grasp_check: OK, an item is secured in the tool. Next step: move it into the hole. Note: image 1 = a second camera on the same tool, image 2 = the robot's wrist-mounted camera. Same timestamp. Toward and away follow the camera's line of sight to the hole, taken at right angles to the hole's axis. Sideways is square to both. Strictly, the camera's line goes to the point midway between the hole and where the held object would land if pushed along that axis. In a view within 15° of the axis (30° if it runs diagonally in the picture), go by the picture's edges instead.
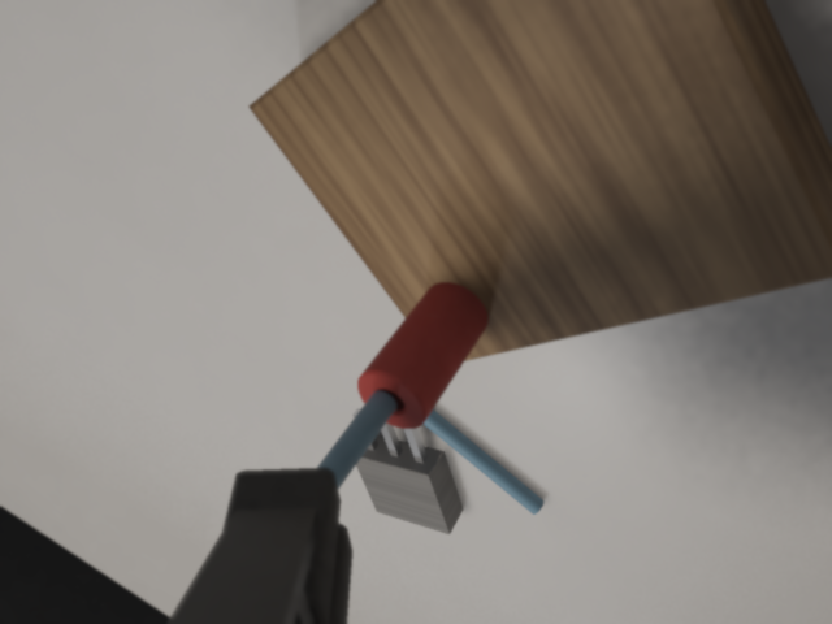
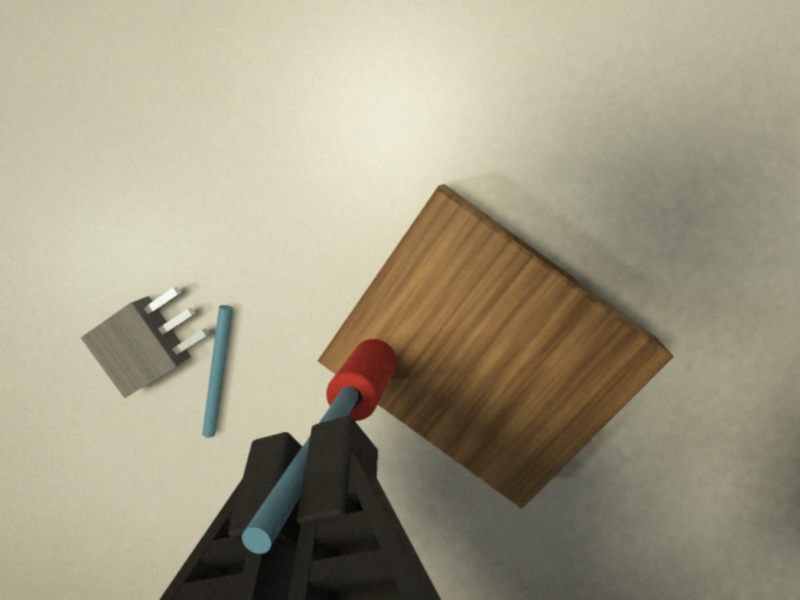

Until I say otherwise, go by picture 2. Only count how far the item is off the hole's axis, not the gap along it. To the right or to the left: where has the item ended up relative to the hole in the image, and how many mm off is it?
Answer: To the left, 0.7 mm
